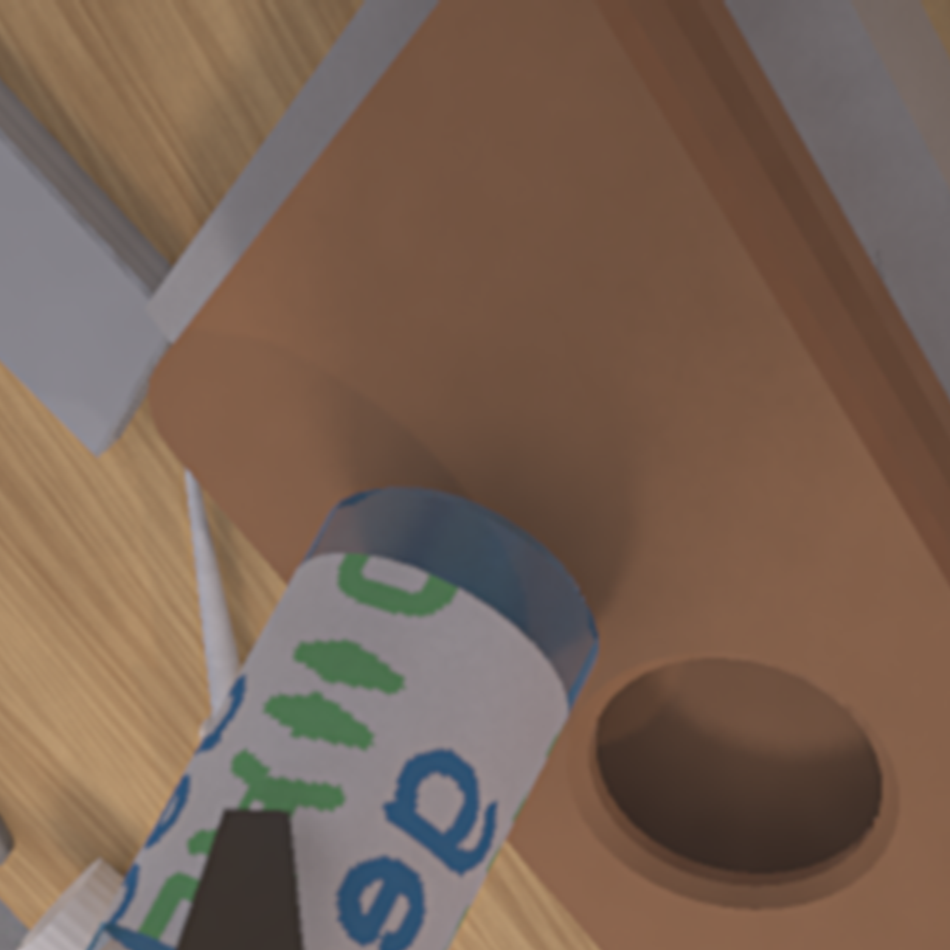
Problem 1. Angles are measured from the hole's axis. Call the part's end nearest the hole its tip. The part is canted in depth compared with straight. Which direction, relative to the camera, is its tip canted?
Toward the camera
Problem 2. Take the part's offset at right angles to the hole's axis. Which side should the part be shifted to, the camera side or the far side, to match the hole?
The far side, 12.9 mm.
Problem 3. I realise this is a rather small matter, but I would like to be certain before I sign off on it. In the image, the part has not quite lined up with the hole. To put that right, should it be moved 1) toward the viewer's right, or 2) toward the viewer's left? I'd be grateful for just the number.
1
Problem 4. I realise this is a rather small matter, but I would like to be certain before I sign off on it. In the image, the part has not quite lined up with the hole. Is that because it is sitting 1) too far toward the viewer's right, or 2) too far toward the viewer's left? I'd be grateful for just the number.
2
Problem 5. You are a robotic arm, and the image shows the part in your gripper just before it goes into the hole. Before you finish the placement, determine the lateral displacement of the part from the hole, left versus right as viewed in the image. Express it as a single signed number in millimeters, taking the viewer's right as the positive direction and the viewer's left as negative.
-34.3 mm
